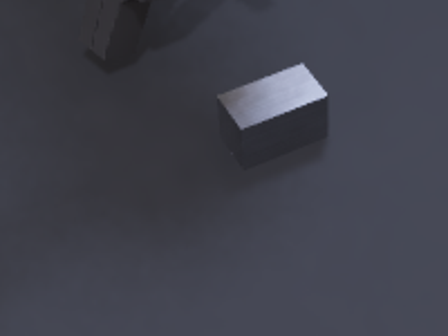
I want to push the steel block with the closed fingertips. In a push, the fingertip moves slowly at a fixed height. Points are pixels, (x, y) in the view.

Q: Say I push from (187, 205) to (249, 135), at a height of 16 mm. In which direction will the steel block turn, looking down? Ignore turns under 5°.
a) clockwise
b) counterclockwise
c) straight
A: c
